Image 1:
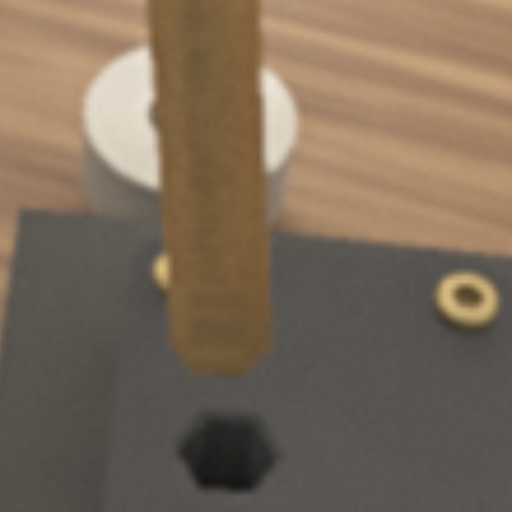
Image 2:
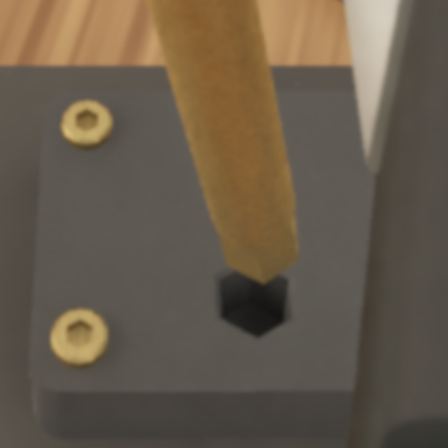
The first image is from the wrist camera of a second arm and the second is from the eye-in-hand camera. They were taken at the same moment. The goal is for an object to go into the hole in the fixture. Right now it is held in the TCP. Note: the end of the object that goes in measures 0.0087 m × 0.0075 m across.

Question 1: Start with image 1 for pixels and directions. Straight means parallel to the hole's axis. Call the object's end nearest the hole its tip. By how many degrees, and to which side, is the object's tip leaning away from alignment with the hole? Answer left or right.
8 degrees, right
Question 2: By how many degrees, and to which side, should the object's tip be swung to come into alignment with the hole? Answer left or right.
8 degrees, left
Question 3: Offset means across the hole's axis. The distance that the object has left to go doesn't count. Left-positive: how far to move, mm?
-1.7 mm
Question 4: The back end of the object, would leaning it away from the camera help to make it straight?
No
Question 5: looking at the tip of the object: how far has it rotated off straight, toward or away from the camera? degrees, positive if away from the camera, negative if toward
-9°
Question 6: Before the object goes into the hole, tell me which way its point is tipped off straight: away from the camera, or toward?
Toward
